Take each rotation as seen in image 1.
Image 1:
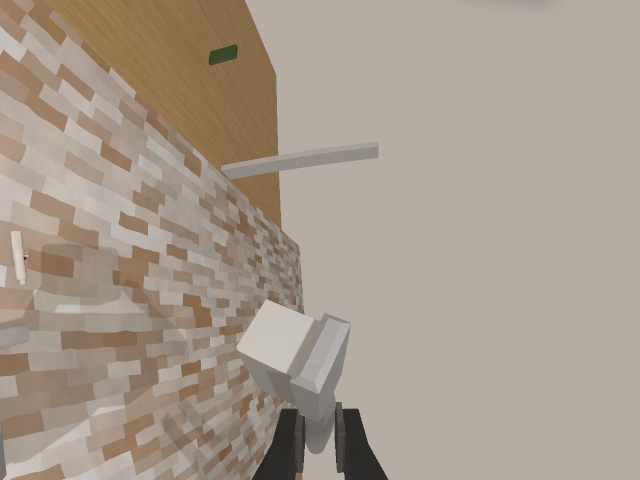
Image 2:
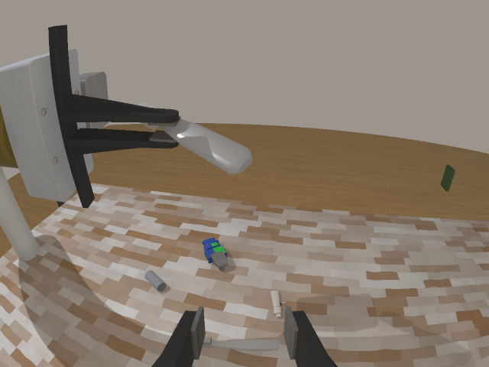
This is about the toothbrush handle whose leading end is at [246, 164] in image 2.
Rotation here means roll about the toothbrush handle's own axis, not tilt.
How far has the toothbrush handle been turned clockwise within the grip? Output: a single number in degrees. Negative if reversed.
24
